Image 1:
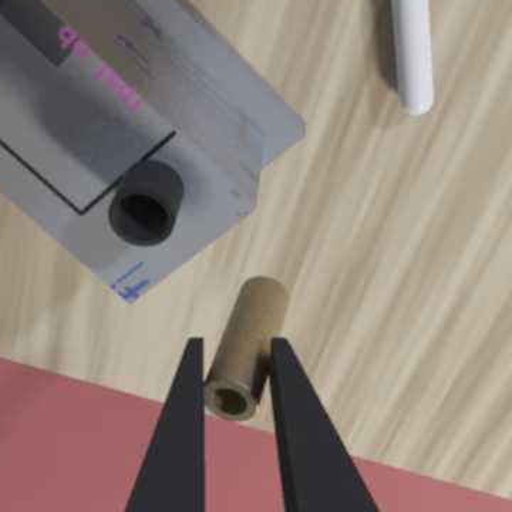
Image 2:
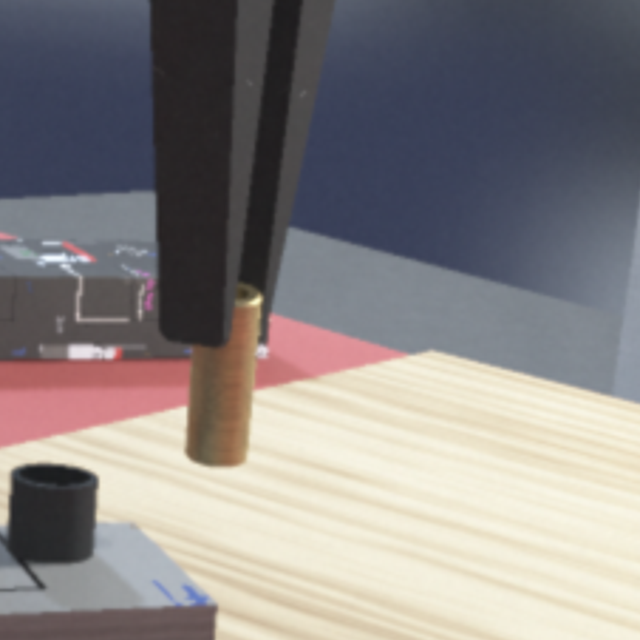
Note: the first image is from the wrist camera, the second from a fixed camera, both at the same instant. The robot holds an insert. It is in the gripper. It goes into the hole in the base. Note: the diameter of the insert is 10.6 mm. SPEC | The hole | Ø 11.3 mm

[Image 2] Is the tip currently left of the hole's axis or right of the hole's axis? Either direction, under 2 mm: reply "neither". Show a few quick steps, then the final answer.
Tip at [216, 454], hole at [54, 475]
Gap along the axis ≈ 1.0 mm
Pushed straight in, it lands at [215, 460]
Its miss has a component of 159.1 px right
Scale that way ≈ 6.22 px/mm
Offset = 159.1 / 6.22 = 25.6 mm
=> right

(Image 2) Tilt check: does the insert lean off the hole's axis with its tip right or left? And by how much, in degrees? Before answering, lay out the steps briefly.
Tip at [216, 454]
10 mm back along its center line: [220, 399]
If it were straight, that would be at [221, 396]
The difference has a component of 0.9 px left
At about 6.09 px/mm, that's 0.9 / 6.09 = 0.1 mm
Its rear end leans asin(0.1 / 10) = 1° that way, so its tip points right
=> 1° right

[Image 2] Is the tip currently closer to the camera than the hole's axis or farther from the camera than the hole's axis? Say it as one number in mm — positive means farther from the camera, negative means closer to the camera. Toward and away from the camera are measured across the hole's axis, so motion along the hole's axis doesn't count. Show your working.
Image 2: tip at [216, 454], hole at [54, 475]
Image 1: tip at [264, 296], hole at [141, 218]
Let g be the gap along the axis, d the offset away from image 2's camera, and s the offset to the right in image 2
s ≈ 25.6 mm
In image 2 it looks 5.4 mm out along the axis: 0.96 g + 0.28 d - 0.01 s = 5.4
In image 1 it looks 5.9 mm out along the axis: 0.55 g - 0.59 d + 0.59 s = 5.9
Solving: g = 1.1 mm, d = 16.6 mm
=> 16.6

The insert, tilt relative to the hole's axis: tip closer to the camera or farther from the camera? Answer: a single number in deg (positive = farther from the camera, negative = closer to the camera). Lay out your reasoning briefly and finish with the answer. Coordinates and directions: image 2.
Tip at [216, 454]
10 mm back along its center line: [220, 399]
If it were straight, that would be at [221, 396]
The difference has a component of 2.6 px closer to the camera
At about 1.51 px/mm, that's 2.6 / 1.51 = 1.7 mm
Its rear end leans asin(1.7 / 10) = 10° that way, so its tip points farther from the camera
=> 10
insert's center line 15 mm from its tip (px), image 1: [247, 346]
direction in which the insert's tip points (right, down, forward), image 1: [0.29, -0.50, 0.82]
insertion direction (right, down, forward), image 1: [0.13, -0.46, 0.88]
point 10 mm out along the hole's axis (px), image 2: [58, 414]
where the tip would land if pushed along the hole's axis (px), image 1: [265, 293]
